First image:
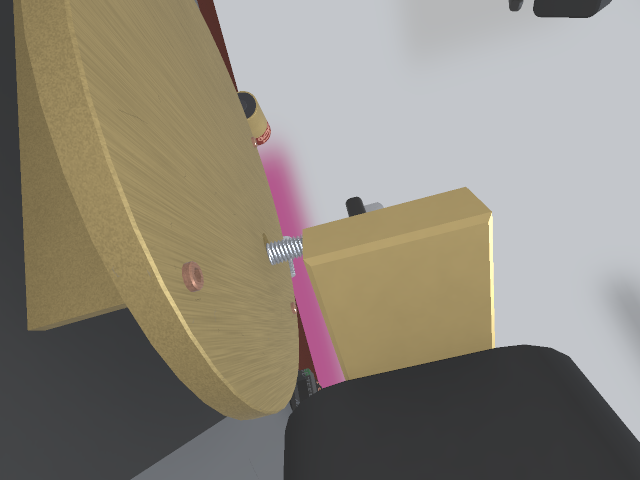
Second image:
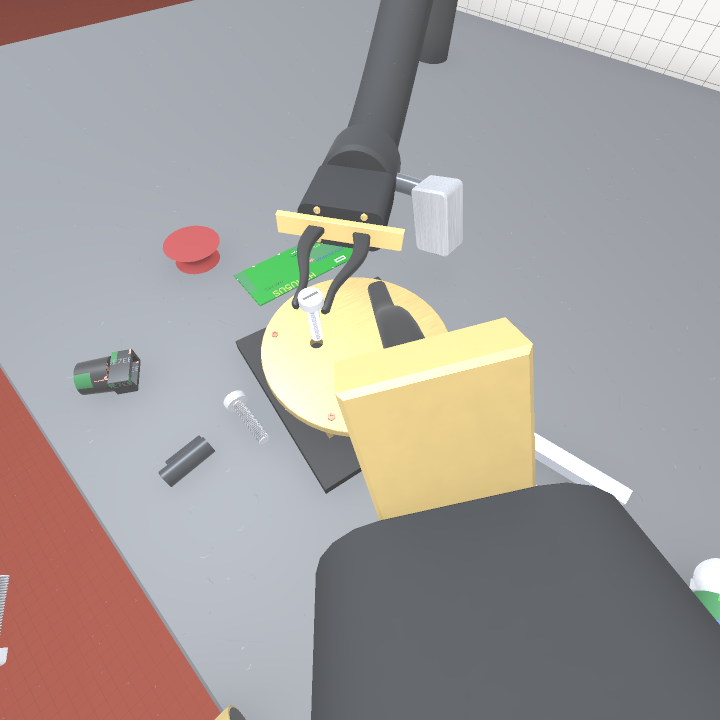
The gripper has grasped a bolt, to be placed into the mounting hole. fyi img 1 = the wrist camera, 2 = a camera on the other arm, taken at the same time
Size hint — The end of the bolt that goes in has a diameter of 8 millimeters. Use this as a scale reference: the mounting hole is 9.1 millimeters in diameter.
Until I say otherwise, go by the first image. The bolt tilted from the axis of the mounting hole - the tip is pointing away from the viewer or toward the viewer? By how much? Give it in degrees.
toward, 2°
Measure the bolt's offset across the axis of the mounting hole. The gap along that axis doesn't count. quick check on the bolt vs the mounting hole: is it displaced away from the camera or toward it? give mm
toward the camera, 4 mm
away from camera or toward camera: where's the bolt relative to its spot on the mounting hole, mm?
toward camera, 4 mm
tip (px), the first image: (269, 254)
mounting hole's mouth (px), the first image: (267, 245)
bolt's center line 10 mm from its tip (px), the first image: (298, 246)
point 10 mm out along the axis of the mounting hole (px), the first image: (295, 237)
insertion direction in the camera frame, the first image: [-0.96, 0.27, 0.04]
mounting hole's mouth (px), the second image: (316, 342)
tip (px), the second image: (316, 336)
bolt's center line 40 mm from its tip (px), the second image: (310, 295)
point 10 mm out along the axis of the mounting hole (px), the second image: (315, 333)
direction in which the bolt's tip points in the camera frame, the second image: [0.02, 0.52, 0.85]
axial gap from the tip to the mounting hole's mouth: 1 mm
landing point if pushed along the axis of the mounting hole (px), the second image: (317, 337)
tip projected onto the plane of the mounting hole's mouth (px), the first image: (267, 254)
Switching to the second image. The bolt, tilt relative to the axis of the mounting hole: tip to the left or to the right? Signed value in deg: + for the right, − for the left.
2
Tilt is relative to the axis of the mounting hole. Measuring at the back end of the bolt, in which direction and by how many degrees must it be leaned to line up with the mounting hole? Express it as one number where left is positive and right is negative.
-2°
